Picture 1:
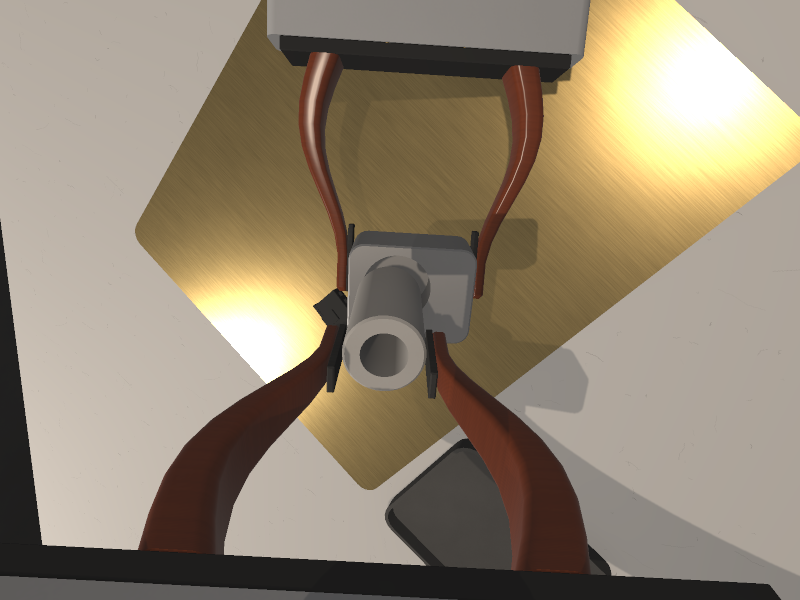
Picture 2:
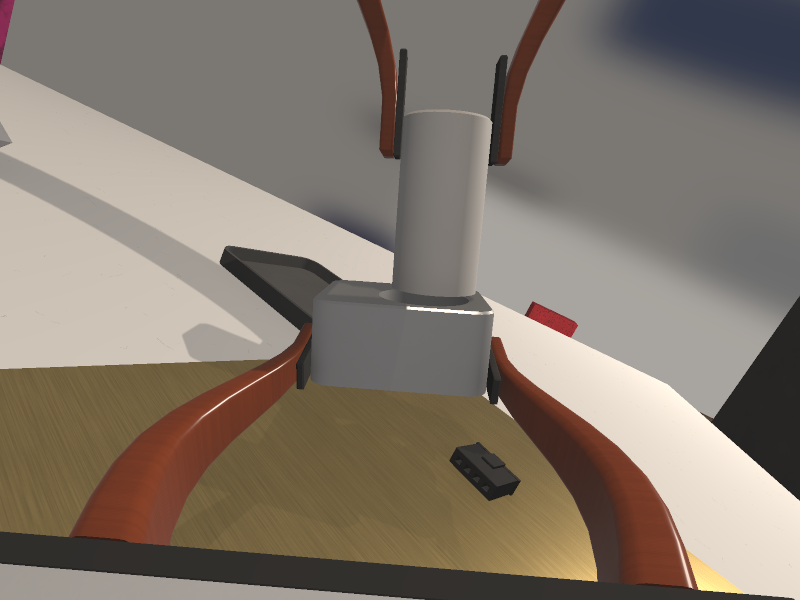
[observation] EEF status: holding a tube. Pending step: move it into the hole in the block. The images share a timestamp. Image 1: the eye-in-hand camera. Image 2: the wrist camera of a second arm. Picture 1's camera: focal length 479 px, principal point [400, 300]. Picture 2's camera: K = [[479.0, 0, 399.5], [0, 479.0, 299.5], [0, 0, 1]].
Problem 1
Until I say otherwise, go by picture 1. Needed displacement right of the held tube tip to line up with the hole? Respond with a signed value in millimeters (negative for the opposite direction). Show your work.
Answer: Tip at [388, 297], hole at [396, 288]
Gap along the axis ≈ 2.4 mm
Pushed straight in, it lands at [388, 295]
Its miss has a component of 7.2 px left
Scale that way ≈ 2.18 px/mm
Offset = 7.2 / 2.18 = 3.3 mm
=> 3.3

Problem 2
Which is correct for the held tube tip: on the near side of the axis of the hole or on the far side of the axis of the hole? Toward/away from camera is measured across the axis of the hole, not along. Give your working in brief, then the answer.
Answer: Picture 1: tip at [388, 297], hole at [396, 288]
Picture 2: tip at [433, 289], hole at [423, 296]
Let g be the gap along the axis, d the offset away from picture 1's camera, and s the offset to the right in picture 1
s ≈ -3.3 mm
In picture 1 it looks 4.1 mm out along the axis: 0.33 g + 0.94 d + 0.02 s = 4.1
In picture 2 it looks 3.0 mm out along the axis: 0.98 g + 0.17 d - 0.01 s = 3.0
Solving: g = 2.4 mm, d = 3.6 mm
=> far side
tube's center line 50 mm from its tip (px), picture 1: [384, 346]
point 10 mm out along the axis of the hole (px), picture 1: [396, 296]
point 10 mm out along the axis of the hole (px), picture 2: [426, 268]
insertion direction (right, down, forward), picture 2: [-0.07, 0.98, 0.18]
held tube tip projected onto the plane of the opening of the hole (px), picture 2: [432, 295]

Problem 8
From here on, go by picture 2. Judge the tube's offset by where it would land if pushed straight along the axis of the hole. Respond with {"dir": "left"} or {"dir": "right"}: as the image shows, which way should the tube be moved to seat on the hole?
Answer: {"dir": "left"}

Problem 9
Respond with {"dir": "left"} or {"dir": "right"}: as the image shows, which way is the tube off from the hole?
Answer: {"dir": "right"}
